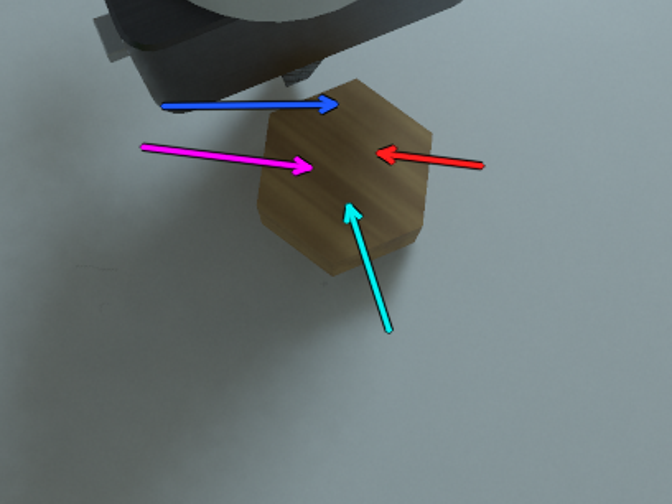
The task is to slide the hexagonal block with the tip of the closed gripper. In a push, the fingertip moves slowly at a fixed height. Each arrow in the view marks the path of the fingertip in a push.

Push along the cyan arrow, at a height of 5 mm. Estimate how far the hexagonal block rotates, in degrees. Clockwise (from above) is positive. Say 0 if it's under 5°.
0
